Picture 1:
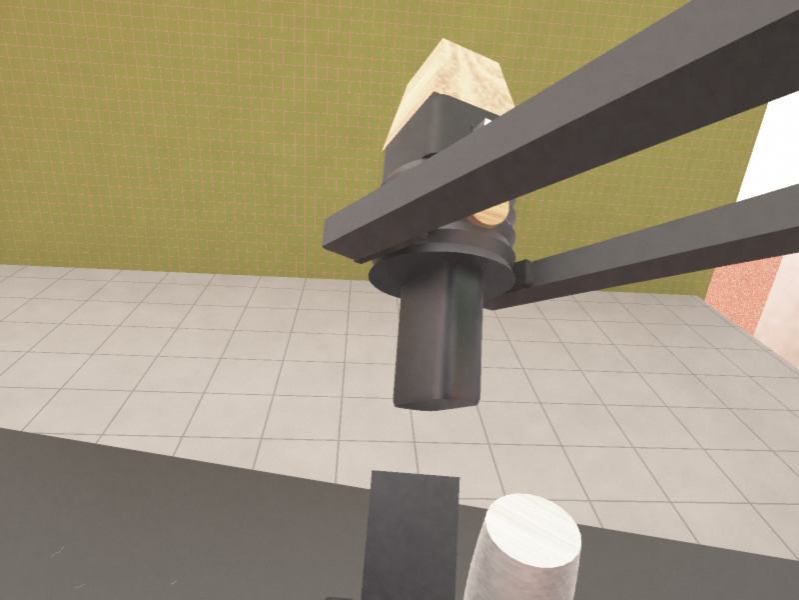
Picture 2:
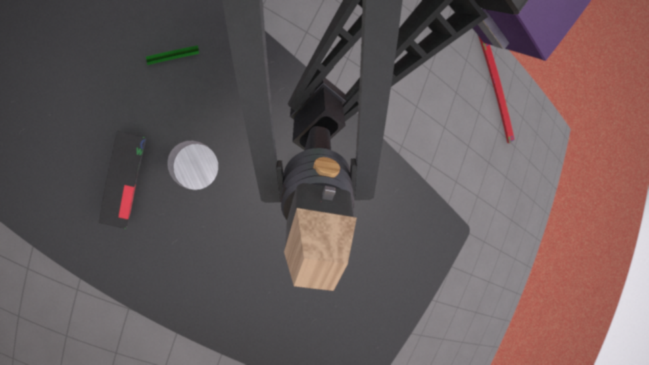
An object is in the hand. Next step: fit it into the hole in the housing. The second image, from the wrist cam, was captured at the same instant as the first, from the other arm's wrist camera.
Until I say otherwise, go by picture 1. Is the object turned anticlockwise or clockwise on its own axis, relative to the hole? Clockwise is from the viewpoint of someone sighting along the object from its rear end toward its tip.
Anticlockwise
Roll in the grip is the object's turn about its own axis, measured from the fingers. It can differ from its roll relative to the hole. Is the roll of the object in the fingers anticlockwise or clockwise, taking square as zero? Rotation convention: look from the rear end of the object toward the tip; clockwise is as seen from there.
Clockwise
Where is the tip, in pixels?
(433, 405)
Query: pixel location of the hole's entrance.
(415, 473)
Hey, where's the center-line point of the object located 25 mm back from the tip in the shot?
(441, 259)
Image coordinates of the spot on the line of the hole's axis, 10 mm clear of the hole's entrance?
(419, 408)
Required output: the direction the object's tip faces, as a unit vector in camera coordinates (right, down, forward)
[-0.08, 0.95, -0.30]
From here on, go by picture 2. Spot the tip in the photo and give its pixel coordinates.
(316, 144)
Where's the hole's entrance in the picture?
(318, 133)
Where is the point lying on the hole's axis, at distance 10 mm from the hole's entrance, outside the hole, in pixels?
(319, 147)
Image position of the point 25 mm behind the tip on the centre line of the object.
(317, 184)
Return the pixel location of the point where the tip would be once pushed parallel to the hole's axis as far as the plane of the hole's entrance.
(315, 130)
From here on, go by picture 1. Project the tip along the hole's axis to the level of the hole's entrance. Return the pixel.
(429, 474)
